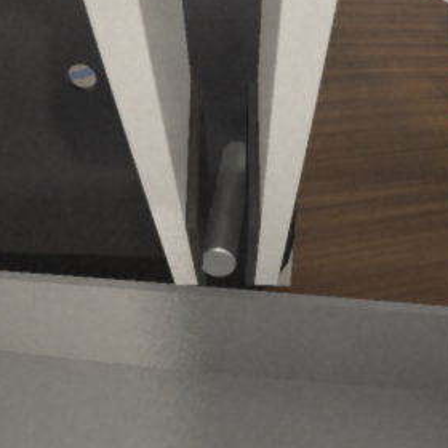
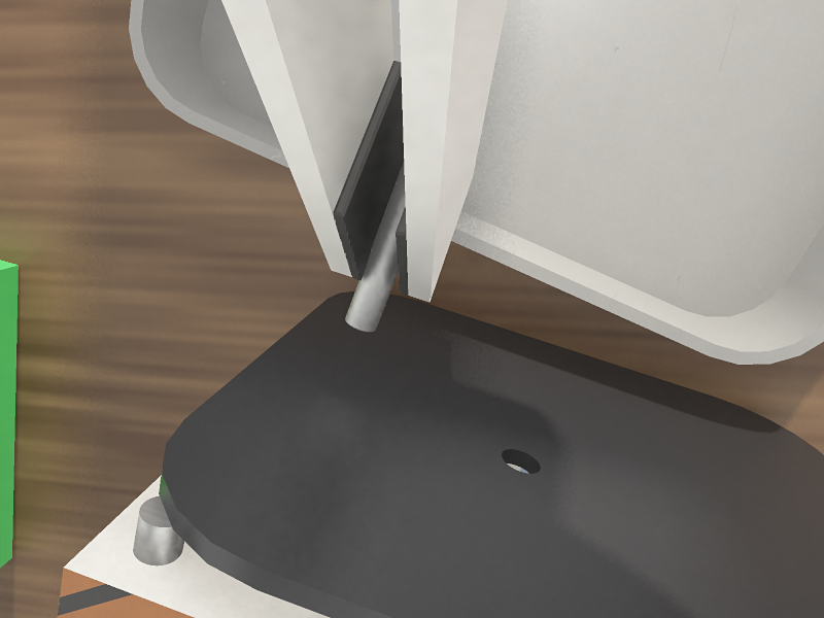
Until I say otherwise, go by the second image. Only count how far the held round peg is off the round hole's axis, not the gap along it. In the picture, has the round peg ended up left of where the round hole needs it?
Yes

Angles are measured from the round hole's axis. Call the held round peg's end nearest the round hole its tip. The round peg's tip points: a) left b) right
a

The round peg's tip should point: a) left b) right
b

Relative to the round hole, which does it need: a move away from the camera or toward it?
toward
